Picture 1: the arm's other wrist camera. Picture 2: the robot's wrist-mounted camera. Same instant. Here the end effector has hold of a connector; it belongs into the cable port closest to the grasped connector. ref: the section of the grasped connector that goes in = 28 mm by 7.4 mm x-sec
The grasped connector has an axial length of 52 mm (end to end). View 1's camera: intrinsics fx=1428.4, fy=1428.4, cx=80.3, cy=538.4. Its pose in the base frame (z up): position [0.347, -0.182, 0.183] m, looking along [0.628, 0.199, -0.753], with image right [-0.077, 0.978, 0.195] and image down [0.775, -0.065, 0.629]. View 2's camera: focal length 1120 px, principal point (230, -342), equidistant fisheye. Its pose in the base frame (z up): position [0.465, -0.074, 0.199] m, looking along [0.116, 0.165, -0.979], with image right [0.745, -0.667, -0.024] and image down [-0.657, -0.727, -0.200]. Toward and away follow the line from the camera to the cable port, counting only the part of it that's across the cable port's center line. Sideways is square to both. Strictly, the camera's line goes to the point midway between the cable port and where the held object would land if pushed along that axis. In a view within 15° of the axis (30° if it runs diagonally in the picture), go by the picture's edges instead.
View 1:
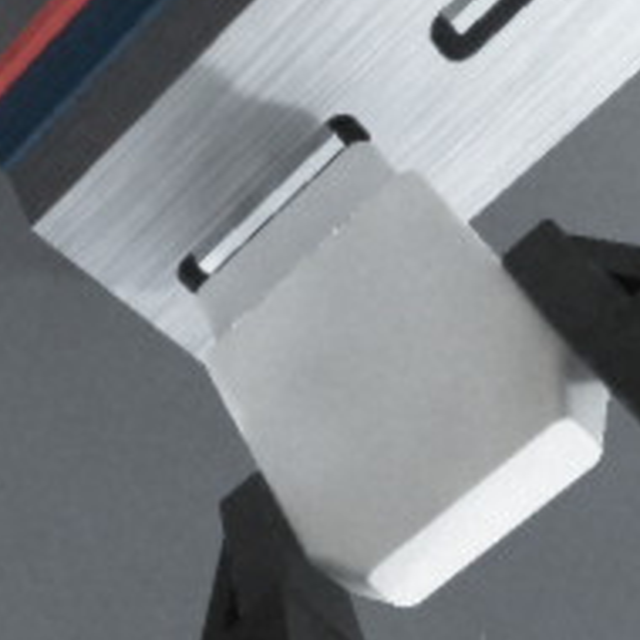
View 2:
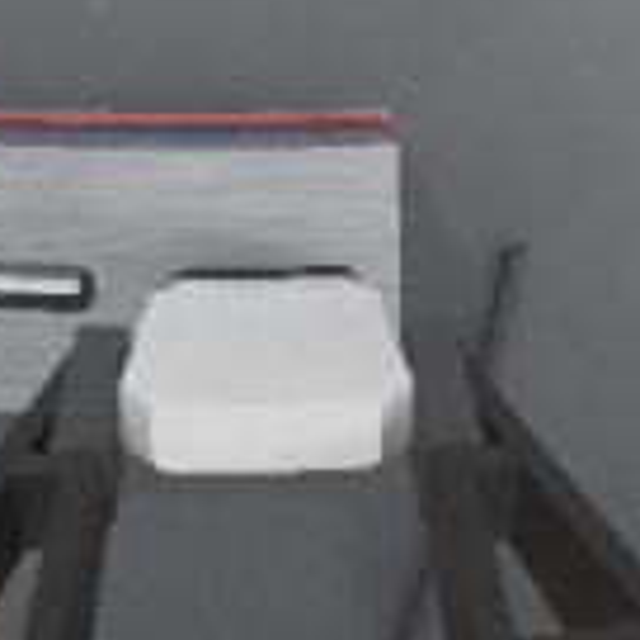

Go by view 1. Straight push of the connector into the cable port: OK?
Yes. It's lined up and straight, so push it straight in.

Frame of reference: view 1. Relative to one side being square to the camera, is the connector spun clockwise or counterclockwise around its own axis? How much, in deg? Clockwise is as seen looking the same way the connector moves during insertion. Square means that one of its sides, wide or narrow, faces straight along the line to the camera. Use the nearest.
10 deg counterclockwise
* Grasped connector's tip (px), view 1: (290, 234)
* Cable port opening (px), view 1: (272, 209)
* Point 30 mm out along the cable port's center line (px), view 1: (367, 348)
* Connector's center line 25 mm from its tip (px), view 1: (372, 354)
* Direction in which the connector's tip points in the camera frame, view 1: [-0.24, -0.66, 0.71]
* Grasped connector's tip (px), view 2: (264, 301)
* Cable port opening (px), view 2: (264, 291)
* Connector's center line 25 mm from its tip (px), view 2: (265, 356)
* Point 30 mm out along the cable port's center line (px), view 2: (265, 355)
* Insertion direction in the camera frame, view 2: [0.03, 0.27, 0.96]
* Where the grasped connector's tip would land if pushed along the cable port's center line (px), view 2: (264, 290)
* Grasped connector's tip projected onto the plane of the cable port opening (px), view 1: (273, 209)

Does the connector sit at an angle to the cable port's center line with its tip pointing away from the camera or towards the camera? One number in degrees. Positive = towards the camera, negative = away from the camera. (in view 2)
0

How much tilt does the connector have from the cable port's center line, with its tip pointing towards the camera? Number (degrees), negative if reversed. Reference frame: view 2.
0
